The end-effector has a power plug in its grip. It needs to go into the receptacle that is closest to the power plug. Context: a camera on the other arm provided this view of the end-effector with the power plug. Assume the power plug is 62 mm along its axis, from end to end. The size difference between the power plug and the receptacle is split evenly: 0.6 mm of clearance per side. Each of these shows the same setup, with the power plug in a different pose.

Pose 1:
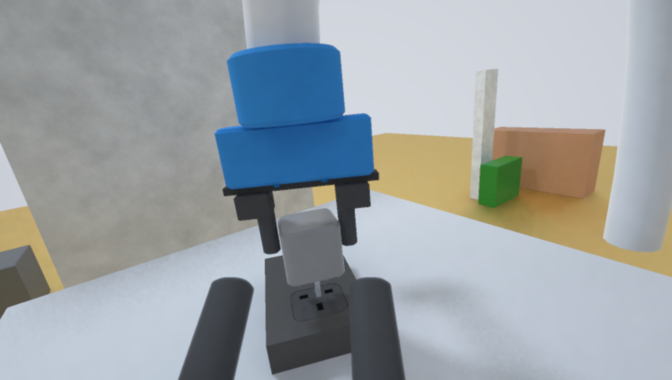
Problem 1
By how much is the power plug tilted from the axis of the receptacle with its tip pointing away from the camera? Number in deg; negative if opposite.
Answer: 0
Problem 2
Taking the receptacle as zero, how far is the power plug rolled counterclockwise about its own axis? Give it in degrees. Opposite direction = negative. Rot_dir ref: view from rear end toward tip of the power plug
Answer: 0
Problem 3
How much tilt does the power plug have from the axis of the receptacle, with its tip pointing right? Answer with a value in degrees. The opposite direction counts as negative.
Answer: 0
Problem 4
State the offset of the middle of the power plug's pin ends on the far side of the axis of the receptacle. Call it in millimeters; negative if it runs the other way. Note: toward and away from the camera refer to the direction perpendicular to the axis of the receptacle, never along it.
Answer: +0.2
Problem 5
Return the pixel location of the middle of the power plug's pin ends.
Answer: (316, 289)

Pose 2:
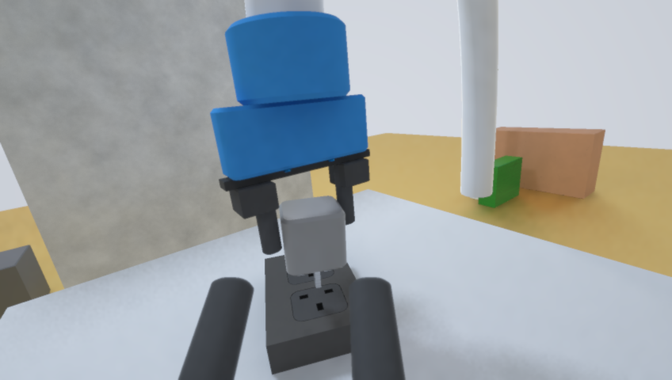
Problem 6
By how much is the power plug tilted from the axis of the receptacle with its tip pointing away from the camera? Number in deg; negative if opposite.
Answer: +2
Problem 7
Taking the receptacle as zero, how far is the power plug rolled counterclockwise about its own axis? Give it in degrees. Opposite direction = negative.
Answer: 0
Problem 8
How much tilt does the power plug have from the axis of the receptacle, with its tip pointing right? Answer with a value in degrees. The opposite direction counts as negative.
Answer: -2
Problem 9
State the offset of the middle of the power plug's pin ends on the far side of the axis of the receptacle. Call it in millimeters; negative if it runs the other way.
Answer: -5.9
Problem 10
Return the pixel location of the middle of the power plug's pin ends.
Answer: (316, 279)
